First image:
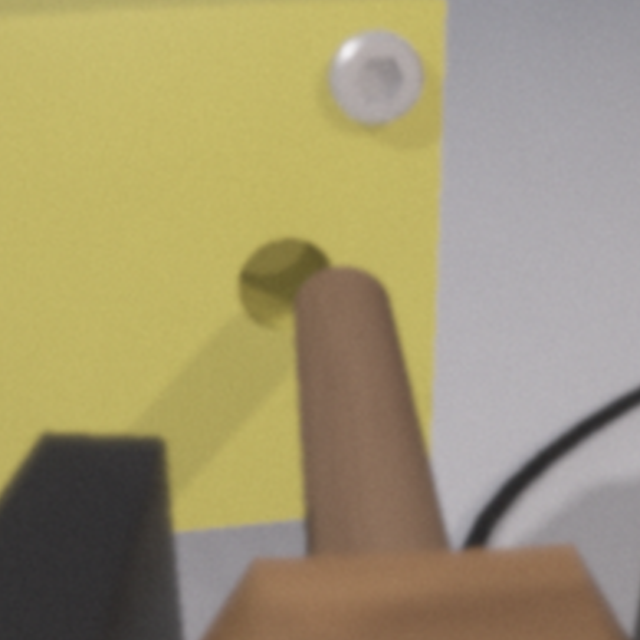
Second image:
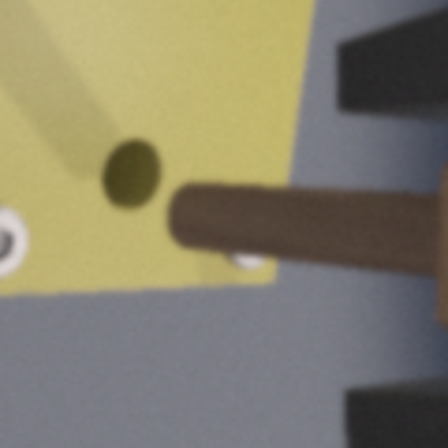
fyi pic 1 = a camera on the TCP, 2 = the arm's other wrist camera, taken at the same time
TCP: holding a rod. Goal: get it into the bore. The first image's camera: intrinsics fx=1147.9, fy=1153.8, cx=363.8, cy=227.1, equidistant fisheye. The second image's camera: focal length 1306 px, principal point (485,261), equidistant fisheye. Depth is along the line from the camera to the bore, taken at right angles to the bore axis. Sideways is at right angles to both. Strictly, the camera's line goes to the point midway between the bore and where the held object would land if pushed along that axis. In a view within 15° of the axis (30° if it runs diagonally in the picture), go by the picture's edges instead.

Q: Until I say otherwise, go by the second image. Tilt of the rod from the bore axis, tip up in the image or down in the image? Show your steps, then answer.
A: Tip at (193,215)
30 mm back along its center line: (414,233)
If it were straight, that would be at (409,286)
The difference has a component of 51.9 px up in the image
At about 11.98 px/mm, that's 51.9 / 11.98 = 4.3 mm
Its tail end leans asin(4.3 / 30) = 8° that way, so its tip points down in the image
Final answer: Down
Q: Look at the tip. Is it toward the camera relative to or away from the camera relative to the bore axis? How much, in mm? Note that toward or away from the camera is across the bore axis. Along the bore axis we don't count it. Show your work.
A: The second image: tip at (193,215), bore at (132,175)
The first image: tip at (342,312), bore at (286,285)
Let g be the gap along the axis, d the offset away from the second image's camera, and s the offset downward in the second image
s ≈ 2.0 mm
In the second image it looks 7.0 mm out along the axis: 0.59 g + 0.81 d - 0.01 s = 7.0
In the first image it looks 3.3 mm out along the axis: 0.42 g - 0.75 d + 0.51 s = 3.3
Solving: g = 9.1 mm, d = 2.0 mm
Final answer: Away, 2.0 mm
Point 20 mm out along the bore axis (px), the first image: (340,408)
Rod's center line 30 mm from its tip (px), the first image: (381,574)
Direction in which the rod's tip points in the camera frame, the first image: [-0.08, -0.34, 0.94]
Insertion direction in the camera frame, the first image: [-0.23, -0.34, 0.91]
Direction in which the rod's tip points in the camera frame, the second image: [-0.77, -0.07, 0.63]
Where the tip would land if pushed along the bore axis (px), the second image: (141,198)
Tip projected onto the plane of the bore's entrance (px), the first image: (318,264)
